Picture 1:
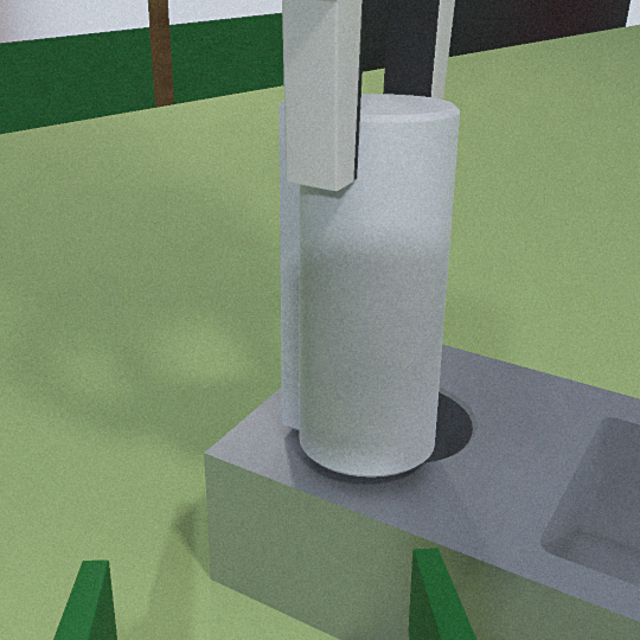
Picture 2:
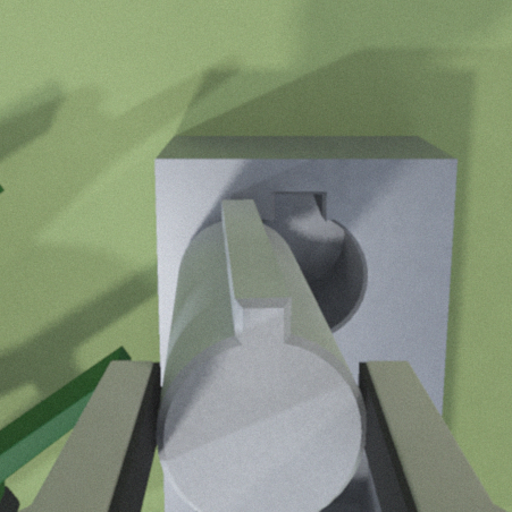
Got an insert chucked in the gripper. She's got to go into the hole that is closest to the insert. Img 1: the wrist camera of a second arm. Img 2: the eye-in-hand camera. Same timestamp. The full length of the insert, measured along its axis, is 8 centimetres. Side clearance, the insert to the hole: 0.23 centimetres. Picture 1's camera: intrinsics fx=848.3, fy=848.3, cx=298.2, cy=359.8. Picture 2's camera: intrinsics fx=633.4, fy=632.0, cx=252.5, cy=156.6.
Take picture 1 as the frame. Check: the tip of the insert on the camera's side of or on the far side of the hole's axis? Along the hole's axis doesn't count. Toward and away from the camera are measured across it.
Camera's side

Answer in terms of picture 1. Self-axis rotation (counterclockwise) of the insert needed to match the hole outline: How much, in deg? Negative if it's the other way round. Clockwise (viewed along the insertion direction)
0

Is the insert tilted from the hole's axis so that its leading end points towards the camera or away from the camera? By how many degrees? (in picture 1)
Towards, 5°
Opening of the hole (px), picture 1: (400, 417)
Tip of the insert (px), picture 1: (366, 443)
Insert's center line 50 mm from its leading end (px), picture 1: (374, 244)
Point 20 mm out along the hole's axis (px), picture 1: (406, 350)
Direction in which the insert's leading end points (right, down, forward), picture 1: [0.00, 0.91, 0.42]
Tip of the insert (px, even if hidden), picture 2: (237, 275)
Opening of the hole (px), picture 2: (297, 277)
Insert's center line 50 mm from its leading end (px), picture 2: (250, 353)
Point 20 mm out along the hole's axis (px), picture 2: (303, 307)
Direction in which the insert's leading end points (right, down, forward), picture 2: [-0.07, -0.12, 0.99]
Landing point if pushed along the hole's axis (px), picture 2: (237, 273)
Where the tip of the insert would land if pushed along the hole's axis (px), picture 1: (366, 448)
